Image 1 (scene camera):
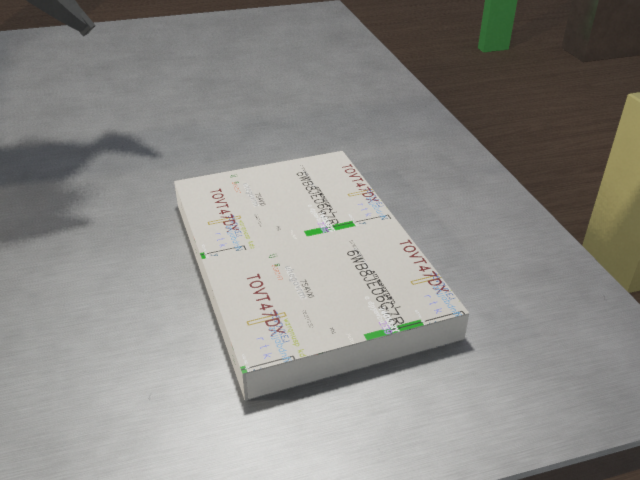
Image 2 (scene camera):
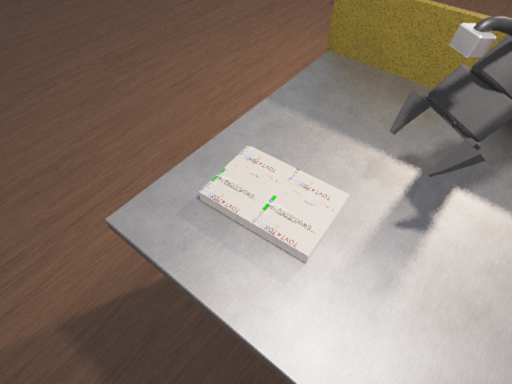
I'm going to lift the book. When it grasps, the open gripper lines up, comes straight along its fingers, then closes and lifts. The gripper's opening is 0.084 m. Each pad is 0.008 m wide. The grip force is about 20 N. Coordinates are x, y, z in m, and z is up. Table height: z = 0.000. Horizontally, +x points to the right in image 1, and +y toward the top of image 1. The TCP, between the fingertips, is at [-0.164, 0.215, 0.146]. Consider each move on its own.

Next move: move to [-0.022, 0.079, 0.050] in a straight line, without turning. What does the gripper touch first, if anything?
Nothing

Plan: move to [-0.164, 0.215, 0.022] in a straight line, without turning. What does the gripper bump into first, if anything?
Nothing

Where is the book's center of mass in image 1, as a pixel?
[303, 251]

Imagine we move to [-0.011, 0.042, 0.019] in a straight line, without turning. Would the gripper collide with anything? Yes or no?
Yes

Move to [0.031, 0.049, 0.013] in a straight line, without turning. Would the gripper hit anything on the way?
Yes
